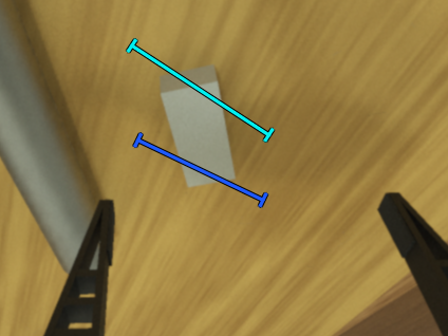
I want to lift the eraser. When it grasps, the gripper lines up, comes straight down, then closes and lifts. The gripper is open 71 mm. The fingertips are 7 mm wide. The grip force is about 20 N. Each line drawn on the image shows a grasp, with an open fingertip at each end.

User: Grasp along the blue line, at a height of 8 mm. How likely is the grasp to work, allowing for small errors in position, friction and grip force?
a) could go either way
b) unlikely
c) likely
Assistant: b
